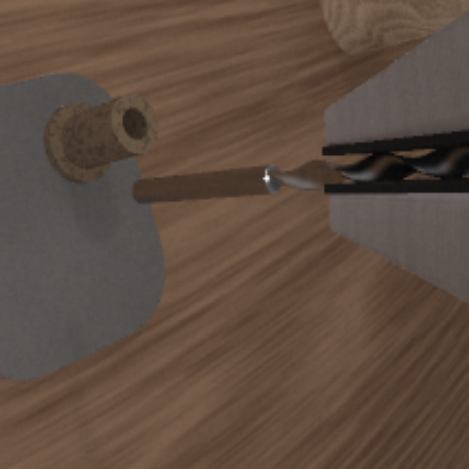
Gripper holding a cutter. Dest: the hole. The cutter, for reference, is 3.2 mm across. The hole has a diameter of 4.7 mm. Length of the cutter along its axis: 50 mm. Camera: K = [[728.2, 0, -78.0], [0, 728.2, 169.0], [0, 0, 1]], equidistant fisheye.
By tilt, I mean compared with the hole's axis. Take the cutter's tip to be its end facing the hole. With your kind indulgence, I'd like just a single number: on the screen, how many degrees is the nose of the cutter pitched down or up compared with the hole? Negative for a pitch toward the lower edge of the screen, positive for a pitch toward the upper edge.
+5.0°
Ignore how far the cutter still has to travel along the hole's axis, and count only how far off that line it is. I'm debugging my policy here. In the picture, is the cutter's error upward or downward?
Downward
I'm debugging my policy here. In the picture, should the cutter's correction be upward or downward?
Upward
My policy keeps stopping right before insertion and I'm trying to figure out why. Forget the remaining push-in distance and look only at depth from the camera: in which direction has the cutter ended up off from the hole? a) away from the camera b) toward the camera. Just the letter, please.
b
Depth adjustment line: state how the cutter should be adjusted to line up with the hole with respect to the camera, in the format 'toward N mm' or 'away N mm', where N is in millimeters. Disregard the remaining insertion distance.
away 10.3 mm
